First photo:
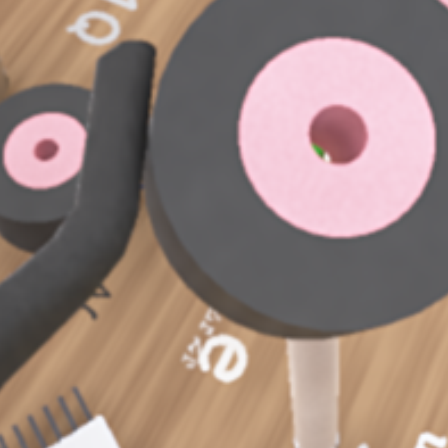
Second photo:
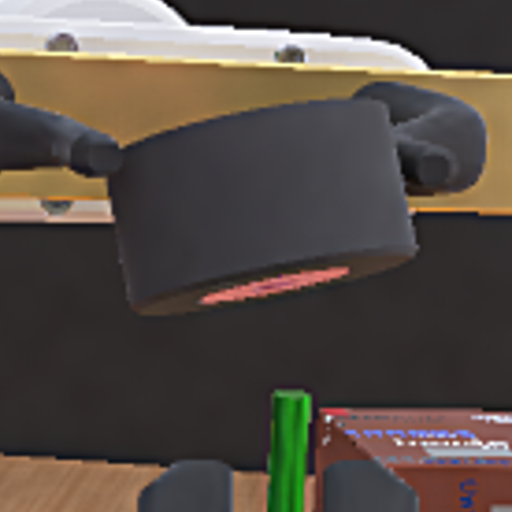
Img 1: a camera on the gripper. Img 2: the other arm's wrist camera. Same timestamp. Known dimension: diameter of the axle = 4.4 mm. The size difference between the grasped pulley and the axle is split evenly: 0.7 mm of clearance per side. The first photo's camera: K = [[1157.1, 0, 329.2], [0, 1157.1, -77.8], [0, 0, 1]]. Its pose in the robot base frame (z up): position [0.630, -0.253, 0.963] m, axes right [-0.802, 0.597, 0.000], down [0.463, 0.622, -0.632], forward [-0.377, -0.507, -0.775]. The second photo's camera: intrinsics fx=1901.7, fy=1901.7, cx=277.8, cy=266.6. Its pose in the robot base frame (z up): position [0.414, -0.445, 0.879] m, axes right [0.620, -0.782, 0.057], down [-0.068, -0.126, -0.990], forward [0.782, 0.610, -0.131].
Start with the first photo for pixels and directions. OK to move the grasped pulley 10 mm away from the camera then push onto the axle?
Not yet. Swing the grasped pulley's back end 10° left and 17° away from the camera, pivoting on its lower end. Then make that move, and guide it straight on.
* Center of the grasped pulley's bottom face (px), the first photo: [305, 169]
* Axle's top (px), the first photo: [307, 142]
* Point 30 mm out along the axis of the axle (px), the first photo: [302, 2]
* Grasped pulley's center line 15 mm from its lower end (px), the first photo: [331, 142]
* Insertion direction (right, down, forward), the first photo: [0.00, 0.63, 0.78]
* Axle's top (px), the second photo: [291, 394]
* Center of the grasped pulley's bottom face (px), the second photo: [275, 285]
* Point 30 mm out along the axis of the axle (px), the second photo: [306, 141]
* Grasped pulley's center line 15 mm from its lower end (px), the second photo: [251, 166]
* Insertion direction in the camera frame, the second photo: [-0.06, 0.99, 0.13]
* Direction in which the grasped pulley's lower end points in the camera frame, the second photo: [0.20, 0.97, -0.10]
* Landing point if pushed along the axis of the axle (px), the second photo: [270, 378]
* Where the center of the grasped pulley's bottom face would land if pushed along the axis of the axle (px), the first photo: [307, 215]
